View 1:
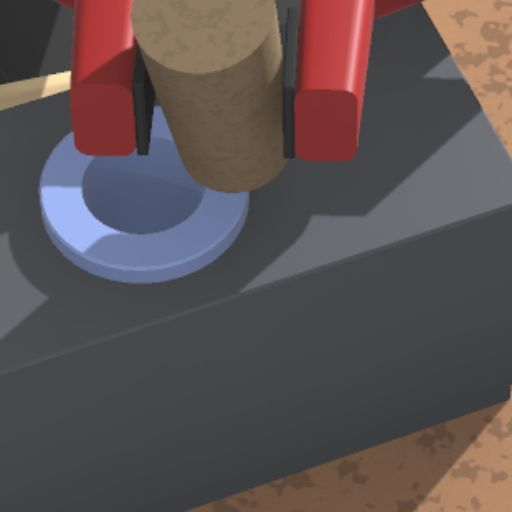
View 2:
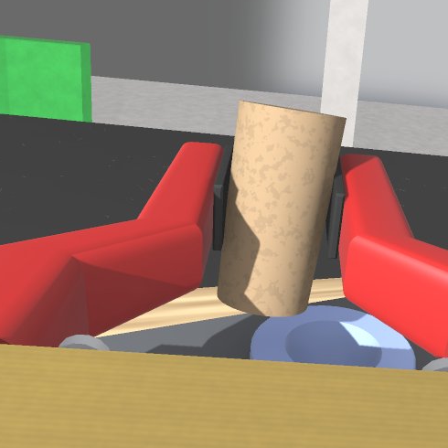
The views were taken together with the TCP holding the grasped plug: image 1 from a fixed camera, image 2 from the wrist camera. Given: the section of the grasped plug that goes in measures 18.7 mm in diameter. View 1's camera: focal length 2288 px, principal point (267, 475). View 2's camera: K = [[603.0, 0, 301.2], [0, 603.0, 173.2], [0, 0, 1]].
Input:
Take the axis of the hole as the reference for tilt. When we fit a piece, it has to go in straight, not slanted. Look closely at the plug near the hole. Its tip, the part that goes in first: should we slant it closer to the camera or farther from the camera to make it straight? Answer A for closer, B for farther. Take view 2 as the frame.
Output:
B
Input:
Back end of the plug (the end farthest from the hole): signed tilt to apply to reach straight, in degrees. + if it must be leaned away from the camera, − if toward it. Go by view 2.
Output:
-11°
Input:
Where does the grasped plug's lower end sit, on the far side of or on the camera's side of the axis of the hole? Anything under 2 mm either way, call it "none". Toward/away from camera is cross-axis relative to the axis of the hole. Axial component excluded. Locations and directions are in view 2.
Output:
none
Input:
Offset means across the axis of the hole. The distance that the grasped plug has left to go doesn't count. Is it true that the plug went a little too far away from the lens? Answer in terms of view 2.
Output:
No
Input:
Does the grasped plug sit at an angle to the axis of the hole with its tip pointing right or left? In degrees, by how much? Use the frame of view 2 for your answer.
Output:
4° left
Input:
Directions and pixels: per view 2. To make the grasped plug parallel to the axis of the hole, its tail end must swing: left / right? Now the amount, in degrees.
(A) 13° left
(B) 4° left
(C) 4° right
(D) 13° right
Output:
B
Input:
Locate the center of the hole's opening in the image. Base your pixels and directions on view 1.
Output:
(143, 184)
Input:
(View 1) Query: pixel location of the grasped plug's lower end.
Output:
(235, 142)
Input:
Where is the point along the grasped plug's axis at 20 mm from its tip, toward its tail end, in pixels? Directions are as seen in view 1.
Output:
(218, 72)
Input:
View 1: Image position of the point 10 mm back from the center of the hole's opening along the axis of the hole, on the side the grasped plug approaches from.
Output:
(139, 142)
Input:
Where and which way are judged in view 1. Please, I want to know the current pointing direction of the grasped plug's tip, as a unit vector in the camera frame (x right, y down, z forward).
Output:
[0.11, 0.36, 0.93]
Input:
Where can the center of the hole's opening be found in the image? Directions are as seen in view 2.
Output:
(333, 346)
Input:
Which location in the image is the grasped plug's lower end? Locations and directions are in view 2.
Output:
(262, 299)
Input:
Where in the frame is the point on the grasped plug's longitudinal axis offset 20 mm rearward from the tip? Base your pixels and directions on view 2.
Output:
(278, 196)
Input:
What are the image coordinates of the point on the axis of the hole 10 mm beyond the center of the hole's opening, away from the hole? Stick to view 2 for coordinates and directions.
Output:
(338, 301)
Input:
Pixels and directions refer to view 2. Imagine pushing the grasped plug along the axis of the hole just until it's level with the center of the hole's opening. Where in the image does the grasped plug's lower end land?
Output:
(259, 344)
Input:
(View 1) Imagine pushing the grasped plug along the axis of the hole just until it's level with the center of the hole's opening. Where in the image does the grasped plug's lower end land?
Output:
(237, 183)
